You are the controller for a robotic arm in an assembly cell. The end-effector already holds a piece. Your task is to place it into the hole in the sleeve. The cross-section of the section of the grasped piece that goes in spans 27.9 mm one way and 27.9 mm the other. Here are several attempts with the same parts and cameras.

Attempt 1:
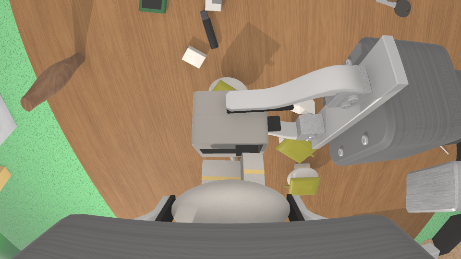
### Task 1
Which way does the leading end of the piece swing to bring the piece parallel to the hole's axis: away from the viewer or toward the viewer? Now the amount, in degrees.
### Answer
Toward, 16°

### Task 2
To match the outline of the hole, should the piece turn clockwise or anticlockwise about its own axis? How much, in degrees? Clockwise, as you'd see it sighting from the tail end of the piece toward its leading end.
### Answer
Anticlockwise, 7°

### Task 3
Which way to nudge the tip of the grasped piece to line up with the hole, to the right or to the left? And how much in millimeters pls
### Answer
0 mm
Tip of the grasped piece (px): (230, 164)
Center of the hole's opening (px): (230, 151)

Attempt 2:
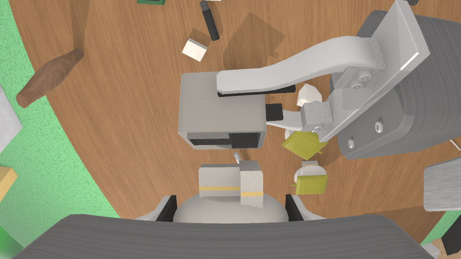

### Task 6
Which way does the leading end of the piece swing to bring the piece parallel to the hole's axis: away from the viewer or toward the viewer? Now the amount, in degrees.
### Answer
Away, 18°

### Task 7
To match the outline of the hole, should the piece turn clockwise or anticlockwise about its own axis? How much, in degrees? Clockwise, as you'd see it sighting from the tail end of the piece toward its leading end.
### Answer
Anticlockwise, 2°

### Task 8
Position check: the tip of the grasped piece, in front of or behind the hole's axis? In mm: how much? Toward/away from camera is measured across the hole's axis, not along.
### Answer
Behind, 1 mm

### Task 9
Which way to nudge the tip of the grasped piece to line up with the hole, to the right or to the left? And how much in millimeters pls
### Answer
Left, 2 mm
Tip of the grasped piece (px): (229, 165)
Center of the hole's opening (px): (224, 141)

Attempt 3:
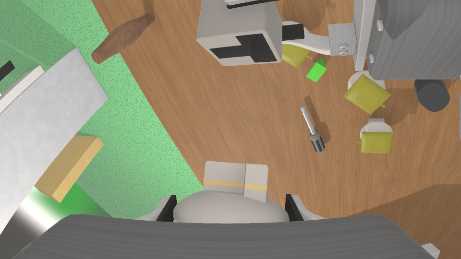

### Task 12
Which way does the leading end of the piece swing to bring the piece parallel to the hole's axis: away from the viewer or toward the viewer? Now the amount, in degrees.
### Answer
0°

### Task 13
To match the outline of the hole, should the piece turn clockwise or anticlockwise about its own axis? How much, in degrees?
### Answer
Anticlockwise, 20°

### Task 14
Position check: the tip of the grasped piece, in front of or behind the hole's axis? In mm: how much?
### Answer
In front, 1 mm

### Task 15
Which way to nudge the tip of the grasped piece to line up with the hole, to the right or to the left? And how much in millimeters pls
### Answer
Left, 2 mm
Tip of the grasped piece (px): (235, 163)
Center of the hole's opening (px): (241, 51)

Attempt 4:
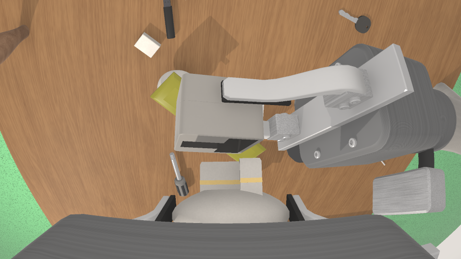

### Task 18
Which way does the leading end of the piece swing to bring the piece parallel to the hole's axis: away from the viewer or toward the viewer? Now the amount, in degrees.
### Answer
0°

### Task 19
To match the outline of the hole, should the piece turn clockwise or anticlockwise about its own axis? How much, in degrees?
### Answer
Clockwise, 17°

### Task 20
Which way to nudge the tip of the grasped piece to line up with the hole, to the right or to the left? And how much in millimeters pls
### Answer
Left, 7 mm
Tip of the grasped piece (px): (230, 162)
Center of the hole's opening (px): (214, 145)

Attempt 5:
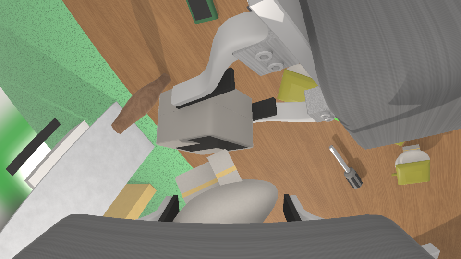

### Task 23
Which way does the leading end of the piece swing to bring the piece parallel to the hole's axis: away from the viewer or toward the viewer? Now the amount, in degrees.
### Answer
Toward, 7°

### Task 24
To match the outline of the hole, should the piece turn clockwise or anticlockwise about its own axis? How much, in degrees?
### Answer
Anticlockwise, 33°

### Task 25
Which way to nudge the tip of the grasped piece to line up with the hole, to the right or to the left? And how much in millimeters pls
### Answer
Right, 1 mm
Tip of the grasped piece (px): (201, 166)
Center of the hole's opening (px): (205, 146)

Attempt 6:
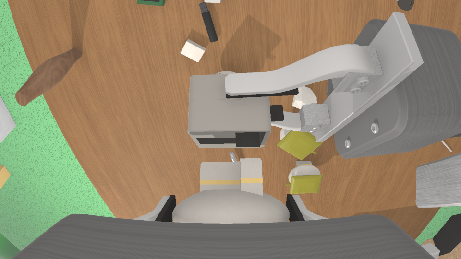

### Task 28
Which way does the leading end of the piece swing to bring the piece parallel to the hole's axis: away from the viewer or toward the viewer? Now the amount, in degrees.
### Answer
0°

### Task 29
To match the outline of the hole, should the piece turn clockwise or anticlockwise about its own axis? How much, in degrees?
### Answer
0°

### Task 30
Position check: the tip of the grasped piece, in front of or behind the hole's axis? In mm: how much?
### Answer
0 mm

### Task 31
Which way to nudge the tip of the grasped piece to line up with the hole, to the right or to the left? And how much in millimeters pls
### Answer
0 mm
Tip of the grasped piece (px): (230, 162)
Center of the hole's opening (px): (230, 140)

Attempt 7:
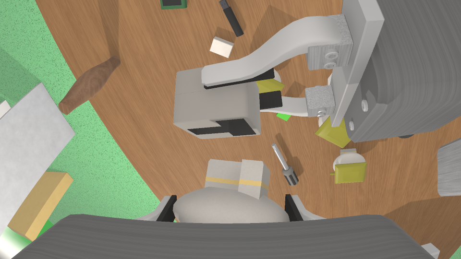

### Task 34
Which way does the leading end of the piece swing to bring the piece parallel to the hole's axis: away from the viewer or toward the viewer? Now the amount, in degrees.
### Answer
Toward, 1°

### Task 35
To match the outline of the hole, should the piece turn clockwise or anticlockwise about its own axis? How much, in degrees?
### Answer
Anticlockwise, 1°

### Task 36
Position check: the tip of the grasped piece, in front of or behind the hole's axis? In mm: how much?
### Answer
In front, 4 mm

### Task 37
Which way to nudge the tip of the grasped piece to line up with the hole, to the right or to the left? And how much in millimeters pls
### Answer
Left, 9 mm
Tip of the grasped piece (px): (239, 163)
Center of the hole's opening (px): (220, 129)

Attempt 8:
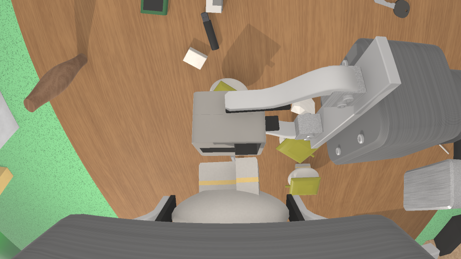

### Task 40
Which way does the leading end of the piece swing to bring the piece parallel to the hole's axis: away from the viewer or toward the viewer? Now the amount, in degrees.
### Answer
0°

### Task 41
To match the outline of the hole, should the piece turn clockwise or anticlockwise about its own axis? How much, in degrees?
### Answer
Clockwise, 5°

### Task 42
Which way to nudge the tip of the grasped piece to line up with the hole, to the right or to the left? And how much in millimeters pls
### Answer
0 mm
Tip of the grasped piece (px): (229, 162)
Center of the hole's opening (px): (229, 150)
